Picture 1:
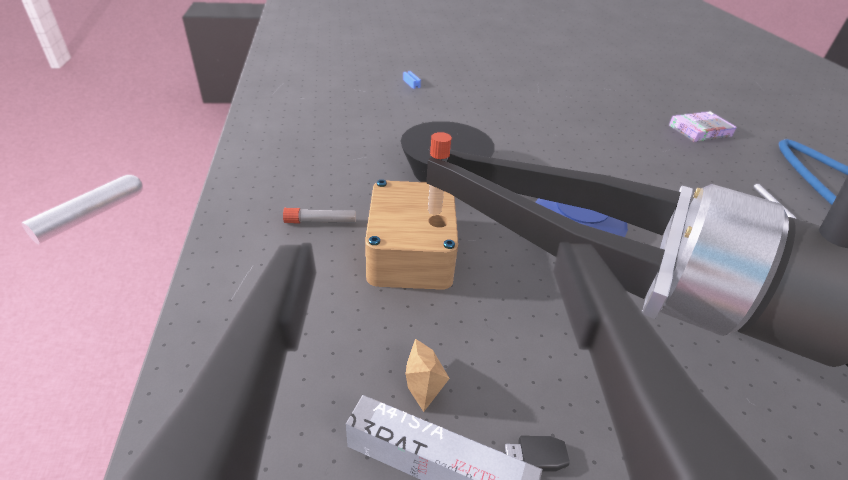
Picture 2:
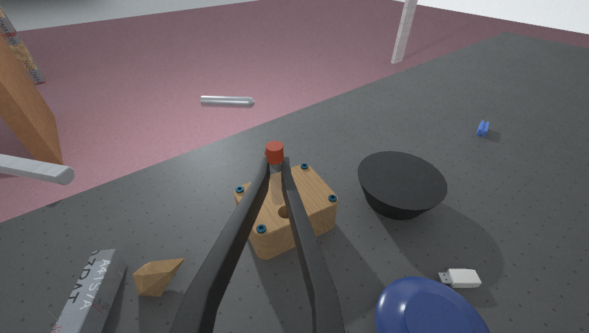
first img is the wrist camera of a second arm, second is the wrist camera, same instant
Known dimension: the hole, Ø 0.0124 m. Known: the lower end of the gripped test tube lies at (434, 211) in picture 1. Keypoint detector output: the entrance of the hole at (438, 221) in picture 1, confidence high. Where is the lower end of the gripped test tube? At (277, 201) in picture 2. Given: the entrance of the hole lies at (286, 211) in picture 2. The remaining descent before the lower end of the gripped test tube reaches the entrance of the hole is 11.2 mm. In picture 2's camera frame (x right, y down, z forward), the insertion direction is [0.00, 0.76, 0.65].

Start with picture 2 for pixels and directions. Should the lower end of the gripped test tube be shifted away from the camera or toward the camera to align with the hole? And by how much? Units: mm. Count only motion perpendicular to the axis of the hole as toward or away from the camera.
toward, 0.9 mm

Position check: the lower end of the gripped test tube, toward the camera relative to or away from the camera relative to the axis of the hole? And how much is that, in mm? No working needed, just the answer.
away, 0.9 mm

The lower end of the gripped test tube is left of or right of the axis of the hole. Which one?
left

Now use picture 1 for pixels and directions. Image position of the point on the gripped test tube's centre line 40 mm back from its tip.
(440, 151)

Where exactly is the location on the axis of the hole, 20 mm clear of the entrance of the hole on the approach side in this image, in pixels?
(441, 194)

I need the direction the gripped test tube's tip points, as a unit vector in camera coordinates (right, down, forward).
[-0.06, 0.76, 0.64]

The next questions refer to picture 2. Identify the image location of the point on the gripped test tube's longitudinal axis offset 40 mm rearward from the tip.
(275, 157)

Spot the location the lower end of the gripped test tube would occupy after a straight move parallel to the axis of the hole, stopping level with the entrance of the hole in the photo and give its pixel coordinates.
(278, 211)

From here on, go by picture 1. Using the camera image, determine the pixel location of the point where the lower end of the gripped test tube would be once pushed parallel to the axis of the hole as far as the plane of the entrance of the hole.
(433, 225)

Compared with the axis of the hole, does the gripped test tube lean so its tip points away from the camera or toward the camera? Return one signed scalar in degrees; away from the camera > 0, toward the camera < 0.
0
